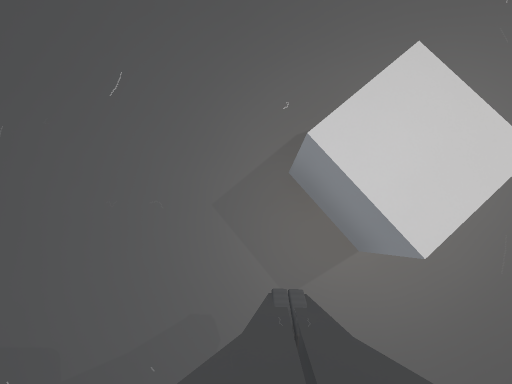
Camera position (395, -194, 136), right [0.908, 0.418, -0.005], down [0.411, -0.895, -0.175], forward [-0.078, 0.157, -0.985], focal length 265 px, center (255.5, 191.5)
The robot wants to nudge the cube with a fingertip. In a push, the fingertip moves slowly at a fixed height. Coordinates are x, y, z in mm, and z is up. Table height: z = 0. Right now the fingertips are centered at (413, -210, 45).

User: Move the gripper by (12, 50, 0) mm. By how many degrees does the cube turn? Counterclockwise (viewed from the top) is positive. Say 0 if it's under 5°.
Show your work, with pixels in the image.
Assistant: The push goes from (286, 308) to (375, 186).
In the image, it goes mostly up.
The center of mass is at (383, 164). Projected to the push's height, it's at (408, 149).
The push's line passes through the center of mass.
Pushing up, through the center of mass, slides it with almost no turn.
Answer: 0
